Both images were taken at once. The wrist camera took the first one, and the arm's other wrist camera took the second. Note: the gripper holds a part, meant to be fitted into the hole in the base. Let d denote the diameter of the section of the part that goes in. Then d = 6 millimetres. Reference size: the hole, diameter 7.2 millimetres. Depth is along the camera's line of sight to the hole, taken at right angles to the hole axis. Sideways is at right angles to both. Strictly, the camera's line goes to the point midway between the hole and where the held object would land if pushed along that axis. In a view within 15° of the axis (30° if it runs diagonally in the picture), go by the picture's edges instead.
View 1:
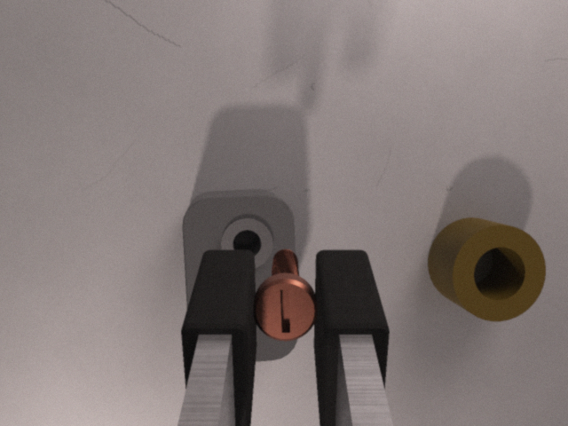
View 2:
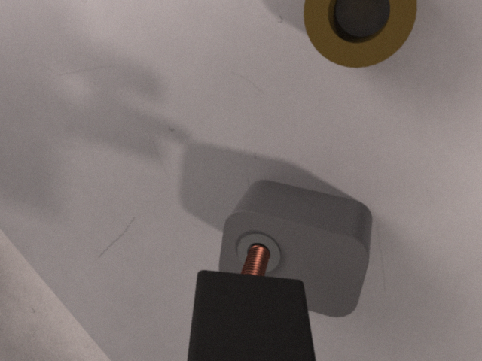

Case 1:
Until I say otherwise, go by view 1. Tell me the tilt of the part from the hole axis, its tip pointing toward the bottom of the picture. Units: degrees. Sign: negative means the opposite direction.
-4
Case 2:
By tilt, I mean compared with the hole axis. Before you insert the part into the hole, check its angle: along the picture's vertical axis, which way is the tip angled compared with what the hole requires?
Up
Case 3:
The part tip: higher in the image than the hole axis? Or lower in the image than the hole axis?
Lower
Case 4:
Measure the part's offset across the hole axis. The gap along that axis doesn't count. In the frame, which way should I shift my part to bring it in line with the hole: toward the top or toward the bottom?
top
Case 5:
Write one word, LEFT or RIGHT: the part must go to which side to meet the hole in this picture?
LEFT
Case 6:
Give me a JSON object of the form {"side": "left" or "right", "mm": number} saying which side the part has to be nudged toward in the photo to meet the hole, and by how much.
{"side": "left", "mm": 8.2}
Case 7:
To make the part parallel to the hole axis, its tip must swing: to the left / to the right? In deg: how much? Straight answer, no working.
7 degrees left
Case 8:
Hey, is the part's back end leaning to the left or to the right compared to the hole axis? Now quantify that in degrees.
7 degrees left
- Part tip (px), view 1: [285, 260]
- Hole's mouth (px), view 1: [247, 244]
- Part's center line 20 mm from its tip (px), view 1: [285, 286]
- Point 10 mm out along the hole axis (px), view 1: [249, 250]
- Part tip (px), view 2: [259, 253]
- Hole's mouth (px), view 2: [258, 253]
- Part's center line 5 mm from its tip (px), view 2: [255, 265]
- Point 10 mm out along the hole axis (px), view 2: [249, 270]
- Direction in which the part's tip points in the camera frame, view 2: [0.23, -0.46, 0.86]
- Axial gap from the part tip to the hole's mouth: 13.3 mm
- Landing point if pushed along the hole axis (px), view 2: [270, 231]
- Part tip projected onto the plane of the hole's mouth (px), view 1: [279, 251]
